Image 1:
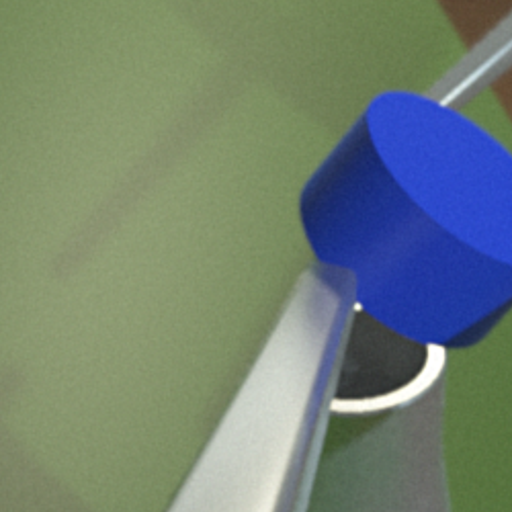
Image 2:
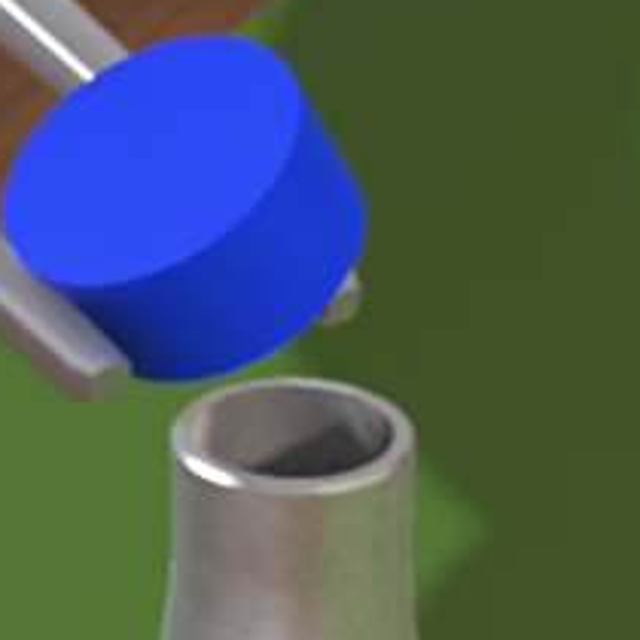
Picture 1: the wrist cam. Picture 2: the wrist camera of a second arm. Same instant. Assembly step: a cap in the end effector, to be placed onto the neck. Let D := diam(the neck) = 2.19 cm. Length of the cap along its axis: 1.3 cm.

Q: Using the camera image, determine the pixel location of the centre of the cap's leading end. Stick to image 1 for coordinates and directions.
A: (397, 257)

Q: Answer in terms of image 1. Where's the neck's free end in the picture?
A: (354, 352)

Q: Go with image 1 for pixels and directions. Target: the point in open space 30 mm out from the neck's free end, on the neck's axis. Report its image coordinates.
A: (359, 129)

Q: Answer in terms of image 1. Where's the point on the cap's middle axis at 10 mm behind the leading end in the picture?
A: (450, 195)

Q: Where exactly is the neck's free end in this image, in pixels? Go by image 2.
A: (294, 430)

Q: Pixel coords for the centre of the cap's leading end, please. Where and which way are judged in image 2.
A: (222, 260)

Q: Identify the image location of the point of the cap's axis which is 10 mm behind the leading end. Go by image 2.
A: (166, 181)

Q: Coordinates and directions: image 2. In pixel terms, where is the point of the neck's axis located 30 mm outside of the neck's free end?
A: (300, 108)

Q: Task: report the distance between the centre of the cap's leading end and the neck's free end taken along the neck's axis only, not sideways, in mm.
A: 16.3 mm

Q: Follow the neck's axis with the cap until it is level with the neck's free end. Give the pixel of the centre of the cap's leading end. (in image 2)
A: (222, 428)

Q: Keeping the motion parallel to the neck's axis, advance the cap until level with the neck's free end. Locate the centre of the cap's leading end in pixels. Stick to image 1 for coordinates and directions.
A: (393, 375)

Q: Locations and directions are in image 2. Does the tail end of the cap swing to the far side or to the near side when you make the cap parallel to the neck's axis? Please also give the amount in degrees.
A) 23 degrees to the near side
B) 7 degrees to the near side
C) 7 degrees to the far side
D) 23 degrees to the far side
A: D

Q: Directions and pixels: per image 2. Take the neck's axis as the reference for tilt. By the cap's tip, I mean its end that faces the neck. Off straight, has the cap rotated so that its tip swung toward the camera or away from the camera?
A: Away from the camera

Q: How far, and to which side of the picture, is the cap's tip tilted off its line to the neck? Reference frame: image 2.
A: 26° to the right

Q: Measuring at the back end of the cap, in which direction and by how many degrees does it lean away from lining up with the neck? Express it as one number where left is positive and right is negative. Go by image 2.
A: +26°
